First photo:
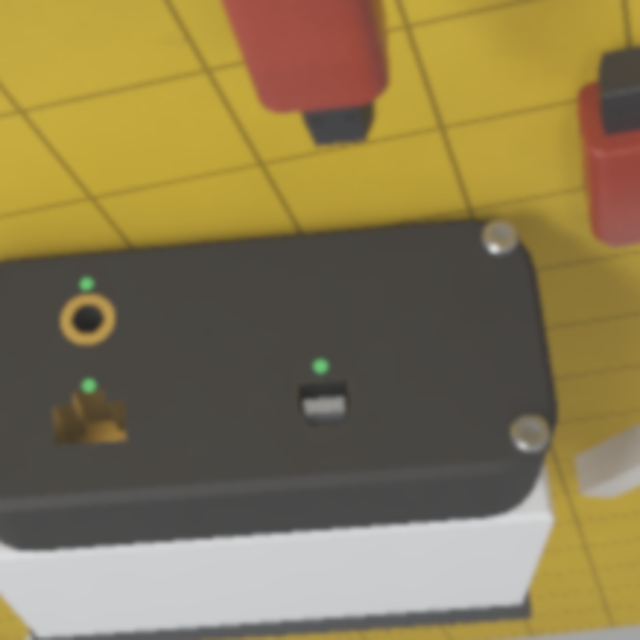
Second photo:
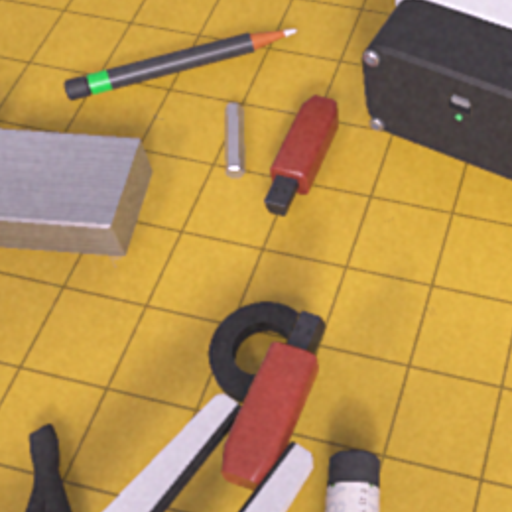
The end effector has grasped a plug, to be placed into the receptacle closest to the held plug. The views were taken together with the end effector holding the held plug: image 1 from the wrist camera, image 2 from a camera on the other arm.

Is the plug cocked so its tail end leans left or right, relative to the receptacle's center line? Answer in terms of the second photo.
Right

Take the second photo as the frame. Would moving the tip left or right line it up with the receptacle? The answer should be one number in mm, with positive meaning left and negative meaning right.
-3.8

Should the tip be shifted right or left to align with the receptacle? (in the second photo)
Right
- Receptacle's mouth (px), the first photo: x=324, y=403
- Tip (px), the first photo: x=340, y=117
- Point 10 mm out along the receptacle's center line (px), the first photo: x=322, y=381
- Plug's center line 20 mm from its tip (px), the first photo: x=309, y=14
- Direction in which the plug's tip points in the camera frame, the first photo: [0.24, 0.42, 0.87]
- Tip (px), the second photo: x=312, y=318
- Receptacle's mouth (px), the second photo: x=459, y=104
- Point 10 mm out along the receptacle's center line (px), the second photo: x=446, y=125
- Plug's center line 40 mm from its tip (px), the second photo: x=254, y=450
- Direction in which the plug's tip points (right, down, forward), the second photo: [0.31, -0.77, 0.56]
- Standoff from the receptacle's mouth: 90.2 mm
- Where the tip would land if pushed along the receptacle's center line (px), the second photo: x=448, y=99
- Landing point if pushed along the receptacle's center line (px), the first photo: x=348, y=403
